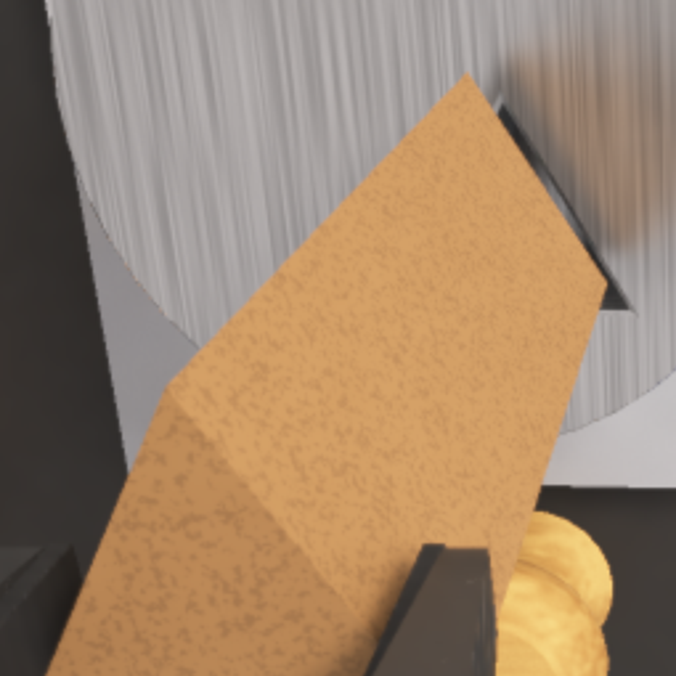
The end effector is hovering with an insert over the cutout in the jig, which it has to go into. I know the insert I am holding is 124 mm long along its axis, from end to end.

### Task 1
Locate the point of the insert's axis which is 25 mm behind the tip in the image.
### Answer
(450, 265)

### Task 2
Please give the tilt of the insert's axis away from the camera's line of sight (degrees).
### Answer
19.7

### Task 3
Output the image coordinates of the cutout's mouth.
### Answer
(510, 243)

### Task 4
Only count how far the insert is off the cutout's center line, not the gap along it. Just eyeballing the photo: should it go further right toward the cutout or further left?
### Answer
It should go further right.

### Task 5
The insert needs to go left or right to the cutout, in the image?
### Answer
Right

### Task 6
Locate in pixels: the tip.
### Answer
(481, 215)

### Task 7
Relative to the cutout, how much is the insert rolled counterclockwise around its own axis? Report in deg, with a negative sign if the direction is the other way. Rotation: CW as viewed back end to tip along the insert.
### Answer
+0.5

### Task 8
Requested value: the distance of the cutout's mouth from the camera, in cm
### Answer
25.7 cm

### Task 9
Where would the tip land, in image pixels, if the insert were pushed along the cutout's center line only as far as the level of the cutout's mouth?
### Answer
(497, 201)

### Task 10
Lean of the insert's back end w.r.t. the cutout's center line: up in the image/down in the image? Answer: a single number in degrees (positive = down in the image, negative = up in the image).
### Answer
+4.7

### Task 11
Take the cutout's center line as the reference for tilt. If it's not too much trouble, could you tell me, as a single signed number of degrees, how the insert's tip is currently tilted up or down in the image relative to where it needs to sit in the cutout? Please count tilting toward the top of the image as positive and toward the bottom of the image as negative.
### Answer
+4.7°

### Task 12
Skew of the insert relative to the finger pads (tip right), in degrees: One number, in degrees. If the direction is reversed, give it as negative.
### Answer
0.0

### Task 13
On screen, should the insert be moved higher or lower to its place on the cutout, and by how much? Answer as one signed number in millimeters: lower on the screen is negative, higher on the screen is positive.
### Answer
-7 mm

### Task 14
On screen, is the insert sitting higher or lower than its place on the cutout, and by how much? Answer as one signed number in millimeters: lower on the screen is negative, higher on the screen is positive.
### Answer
+7 mm
